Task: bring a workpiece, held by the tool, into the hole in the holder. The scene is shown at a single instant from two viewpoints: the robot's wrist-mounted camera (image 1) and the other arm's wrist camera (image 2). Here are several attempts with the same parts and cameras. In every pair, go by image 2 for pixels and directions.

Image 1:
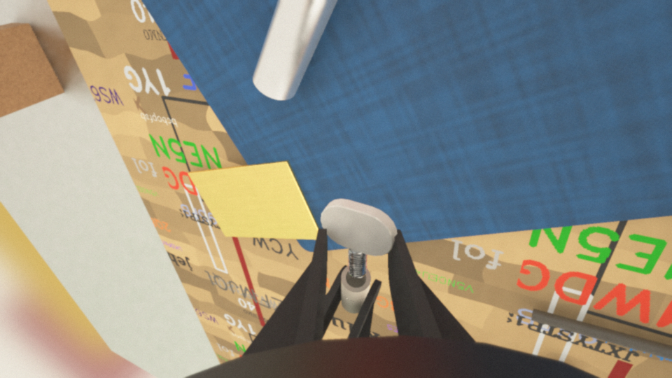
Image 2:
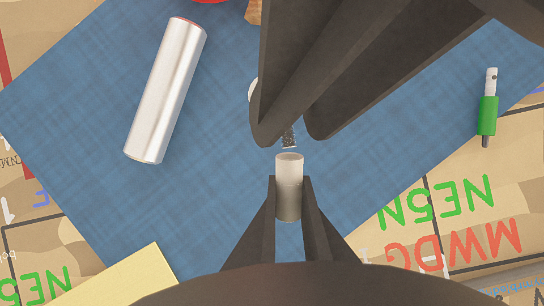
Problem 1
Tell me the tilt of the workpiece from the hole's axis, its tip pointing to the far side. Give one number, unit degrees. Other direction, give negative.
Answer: -16

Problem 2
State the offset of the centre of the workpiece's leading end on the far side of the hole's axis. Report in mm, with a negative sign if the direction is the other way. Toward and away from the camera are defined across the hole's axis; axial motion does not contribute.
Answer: 1.2
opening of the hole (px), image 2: (289, 156)
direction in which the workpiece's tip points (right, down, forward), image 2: [0.16, 0.99, 0.01]

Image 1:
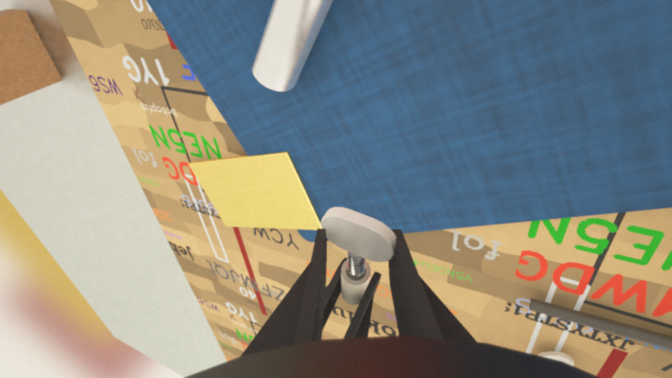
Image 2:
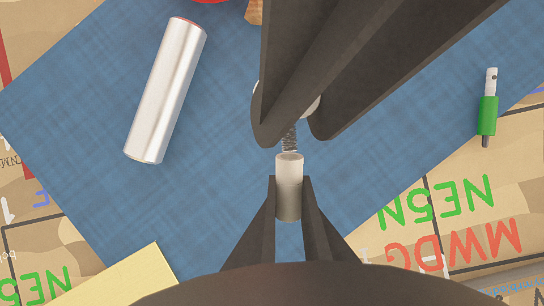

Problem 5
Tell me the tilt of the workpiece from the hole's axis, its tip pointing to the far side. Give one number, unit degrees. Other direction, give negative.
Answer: -8

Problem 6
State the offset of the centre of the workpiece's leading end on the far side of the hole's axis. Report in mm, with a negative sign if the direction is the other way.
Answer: 0.0
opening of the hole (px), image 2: (289, 156)
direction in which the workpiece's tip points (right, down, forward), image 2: [0.07, 0.99, 0.16]

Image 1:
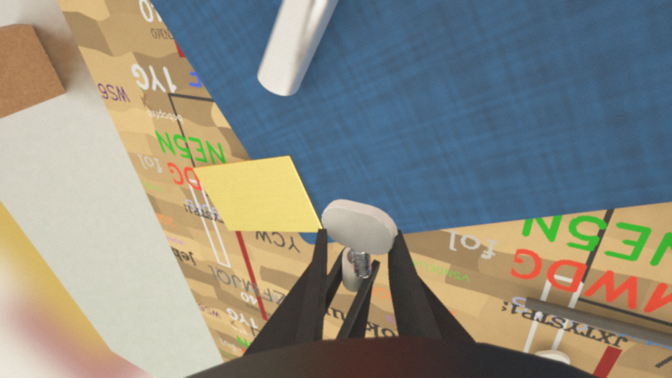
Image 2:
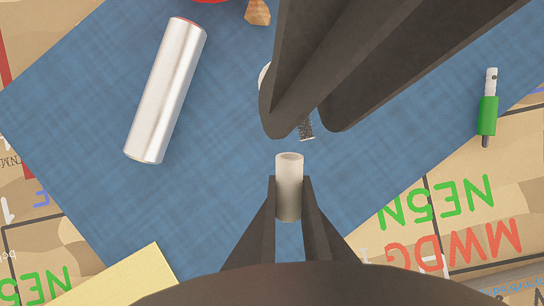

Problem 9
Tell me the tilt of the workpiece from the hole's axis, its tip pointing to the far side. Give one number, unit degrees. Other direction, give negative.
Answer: -14

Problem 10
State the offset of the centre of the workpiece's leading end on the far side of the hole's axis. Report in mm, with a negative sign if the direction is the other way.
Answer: -7.0
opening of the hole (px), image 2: (289, 156)
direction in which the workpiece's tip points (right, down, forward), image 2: [0.23, 0.97, 0.04]

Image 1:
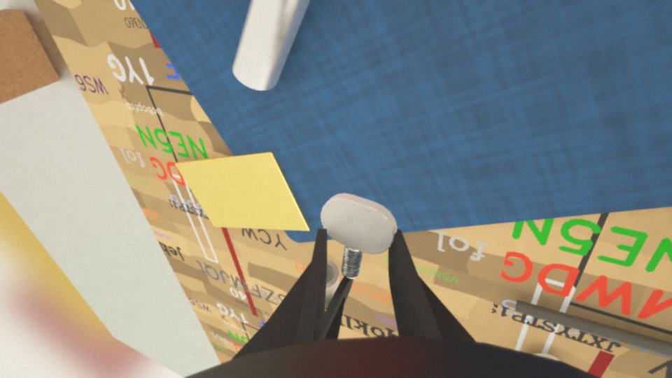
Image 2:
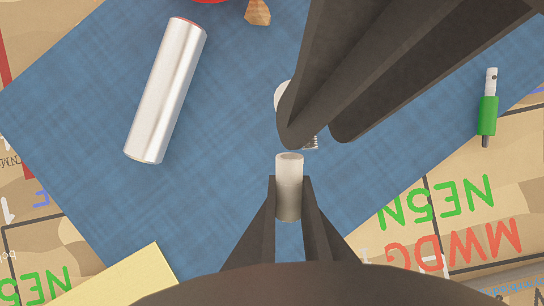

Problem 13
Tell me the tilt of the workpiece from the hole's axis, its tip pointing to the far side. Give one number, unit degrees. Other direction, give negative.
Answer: -27

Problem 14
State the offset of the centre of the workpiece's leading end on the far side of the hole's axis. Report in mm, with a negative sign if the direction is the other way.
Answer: 4.1
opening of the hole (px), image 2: (289, 156)
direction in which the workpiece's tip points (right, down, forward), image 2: [0.09, 0.98, -0.18]

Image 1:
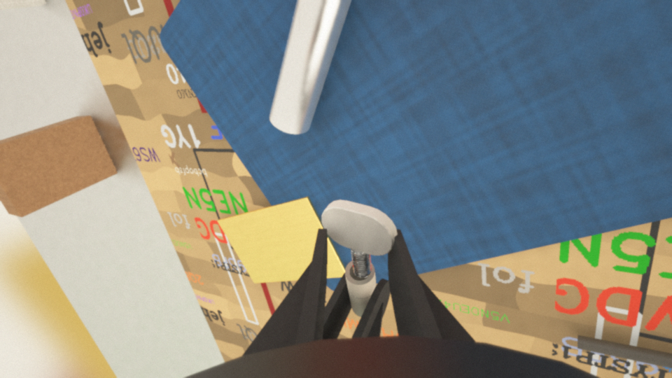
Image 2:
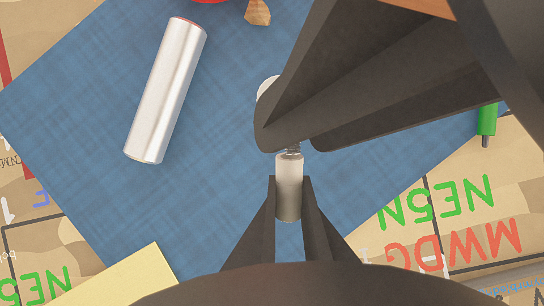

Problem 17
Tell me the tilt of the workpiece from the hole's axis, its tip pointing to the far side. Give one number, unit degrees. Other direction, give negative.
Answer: -8

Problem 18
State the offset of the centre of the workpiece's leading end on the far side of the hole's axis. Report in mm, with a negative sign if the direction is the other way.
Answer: -0.1
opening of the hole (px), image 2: (289, 156)
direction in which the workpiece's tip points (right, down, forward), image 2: [0.06, 0.99, 0.16]

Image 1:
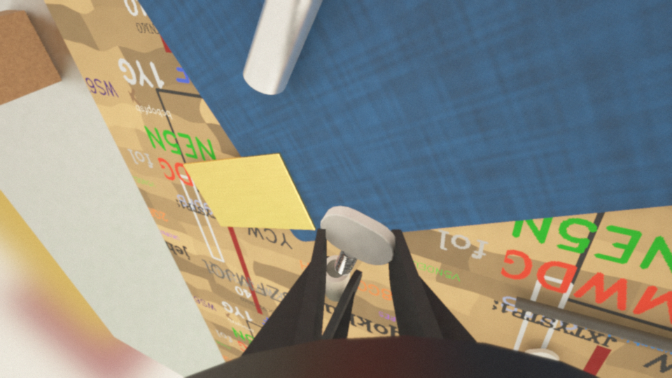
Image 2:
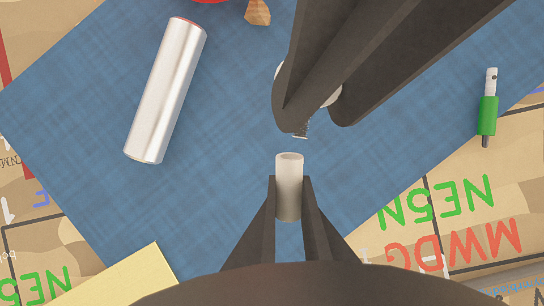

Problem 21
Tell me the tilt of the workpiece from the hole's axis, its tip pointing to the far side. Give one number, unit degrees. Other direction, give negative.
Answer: -13

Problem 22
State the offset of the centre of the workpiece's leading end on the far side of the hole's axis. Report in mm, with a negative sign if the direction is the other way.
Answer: -0.9
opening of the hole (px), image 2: (289, 156)
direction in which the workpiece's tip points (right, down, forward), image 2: [-0.15, 0.99, 0.08]
